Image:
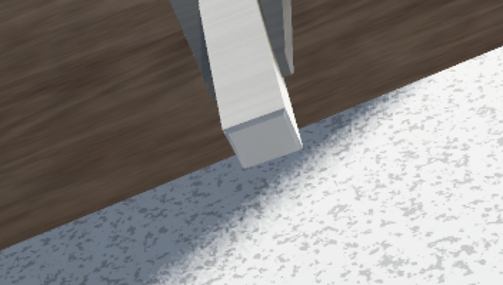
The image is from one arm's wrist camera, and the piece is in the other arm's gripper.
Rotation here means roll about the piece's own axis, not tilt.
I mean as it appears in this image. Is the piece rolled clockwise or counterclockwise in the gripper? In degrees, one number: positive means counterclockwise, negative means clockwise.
+3.9
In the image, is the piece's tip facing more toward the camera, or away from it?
toward
